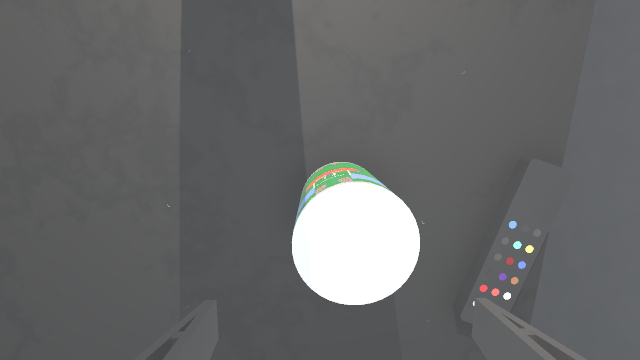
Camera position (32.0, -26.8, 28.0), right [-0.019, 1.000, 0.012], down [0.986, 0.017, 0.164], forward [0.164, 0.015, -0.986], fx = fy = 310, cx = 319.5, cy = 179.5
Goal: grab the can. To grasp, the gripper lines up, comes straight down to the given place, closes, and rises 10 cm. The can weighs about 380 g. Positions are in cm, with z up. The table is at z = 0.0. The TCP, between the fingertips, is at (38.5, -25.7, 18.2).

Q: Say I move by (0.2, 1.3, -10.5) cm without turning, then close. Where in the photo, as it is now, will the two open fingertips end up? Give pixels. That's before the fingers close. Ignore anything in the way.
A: (285, 228) and (415, 228)

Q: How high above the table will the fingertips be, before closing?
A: 7.8 cm

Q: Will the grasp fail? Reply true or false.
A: false

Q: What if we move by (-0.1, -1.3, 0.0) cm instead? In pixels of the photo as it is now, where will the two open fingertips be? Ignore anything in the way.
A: (177, 315) and (434, 313)

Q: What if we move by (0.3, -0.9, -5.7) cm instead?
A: (234, 258) and (402, 257)

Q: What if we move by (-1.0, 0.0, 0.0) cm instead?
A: (216, 290) and (476, 289)

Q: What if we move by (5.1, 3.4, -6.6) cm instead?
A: (314, 330) and (465, 329)

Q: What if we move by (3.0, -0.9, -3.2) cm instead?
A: (221, 336) and (412, 334)

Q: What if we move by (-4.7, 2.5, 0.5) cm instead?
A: (290, 188) and (579, 187)

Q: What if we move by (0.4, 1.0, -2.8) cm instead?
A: (262, 289) and (464, 287)

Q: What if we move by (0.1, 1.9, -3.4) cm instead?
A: (282, 276) and (476, 274)
